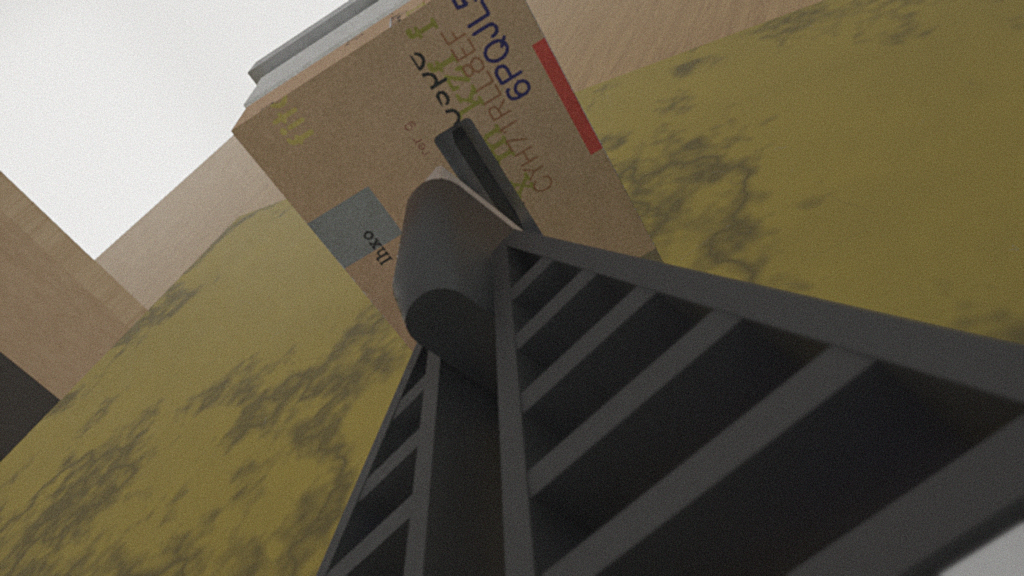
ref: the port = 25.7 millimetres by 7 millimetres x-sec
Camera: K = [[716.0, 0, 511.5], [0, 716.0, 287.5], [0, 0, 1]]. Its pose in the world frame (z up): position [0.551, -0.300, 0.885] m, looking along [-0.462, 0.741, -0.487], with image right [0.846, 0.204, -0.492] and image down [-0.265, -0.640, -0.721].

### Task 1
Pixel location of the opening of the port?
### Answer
(491, 190)
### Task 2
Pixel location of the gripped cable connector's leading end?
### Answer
(489, 227)
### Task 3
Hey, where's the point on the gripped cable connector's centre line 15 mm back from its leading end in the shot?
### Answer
(492, 272)
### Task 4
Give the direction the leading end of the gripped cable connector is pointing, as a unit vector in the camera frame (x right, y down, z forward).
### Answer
[-0.06, -0.49, 0.87]
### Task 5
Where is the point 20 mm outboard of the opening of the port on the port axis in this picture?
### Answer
(507, 242)
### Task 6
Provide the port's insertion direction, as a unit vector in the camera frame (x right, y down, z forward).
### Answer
[-0.14, -0.49, 0.86]
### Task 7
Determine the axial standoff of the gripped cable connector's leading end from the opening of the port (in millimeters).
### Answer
9.9 mm
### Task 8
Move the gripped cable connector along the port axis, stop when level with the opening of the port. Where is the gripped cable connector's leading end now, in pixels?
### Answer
(482, 203)
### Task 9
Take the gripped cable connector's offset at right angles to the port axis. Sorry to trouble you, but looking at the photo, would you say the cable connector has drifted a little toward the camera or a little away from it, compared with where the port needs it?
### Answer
away
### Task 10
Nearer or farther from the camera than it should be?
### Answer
farther
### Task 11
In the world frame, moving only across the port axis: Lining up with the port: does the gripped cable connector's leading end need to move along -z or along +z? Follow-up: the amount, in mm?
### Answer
+z, 1.1 mm
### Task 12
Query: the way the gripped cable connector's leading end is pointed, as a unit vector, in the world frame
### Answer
[-0.32, 0.95, -0.04]
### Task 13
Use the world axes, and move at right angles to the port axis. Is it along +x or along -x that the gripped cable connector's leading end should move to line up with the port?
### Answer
+x
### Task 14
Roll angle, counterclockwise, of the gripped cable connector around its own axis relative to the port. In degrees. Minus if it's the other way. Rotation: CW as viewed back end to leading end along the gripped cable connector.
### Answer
18
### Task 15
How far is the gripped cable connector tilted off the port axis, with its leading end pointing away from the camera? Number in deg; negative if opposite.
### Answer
1
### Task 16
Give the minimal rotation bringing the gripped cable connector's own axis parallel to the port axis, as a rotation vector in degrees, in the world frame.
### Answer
[2, 1, 4]
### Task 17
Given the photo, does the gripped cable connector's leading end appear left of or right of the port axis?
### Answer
Left
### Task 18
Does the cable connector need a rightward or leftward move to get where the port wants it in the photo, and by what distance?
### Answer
Rightward, 2.0 mm
